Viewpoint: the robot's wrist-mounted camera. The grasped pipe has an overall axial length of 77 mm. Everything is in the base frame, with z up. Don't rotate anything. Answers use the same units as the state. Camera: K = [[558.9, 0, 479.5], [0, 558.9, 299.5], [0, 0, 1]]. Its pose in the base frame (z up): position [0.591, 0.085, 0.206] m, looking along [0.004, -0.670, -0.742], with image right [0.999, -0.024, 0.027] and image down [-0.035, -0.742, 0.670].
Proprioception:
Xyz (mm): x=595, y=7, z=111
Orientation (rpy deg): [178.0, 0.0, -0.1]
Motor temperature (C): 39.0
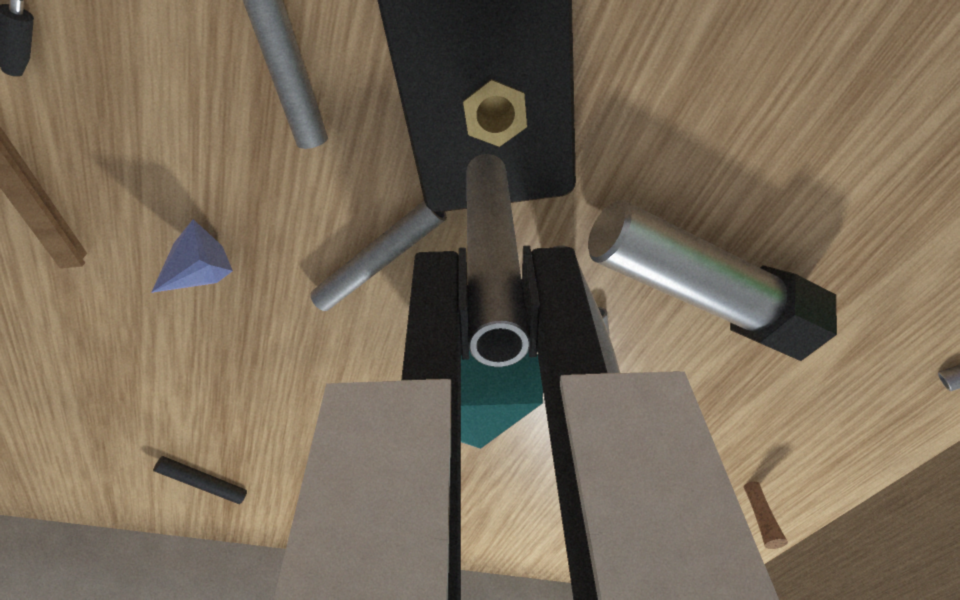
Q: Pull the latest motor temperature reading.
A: 39.0 C

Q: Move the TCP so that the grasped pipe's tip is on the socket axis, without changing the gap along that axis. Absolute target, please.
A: x=600, y=8, z=111

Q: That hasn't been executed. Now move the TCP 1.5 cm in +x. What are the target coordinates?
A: x=610, y=7, z=111
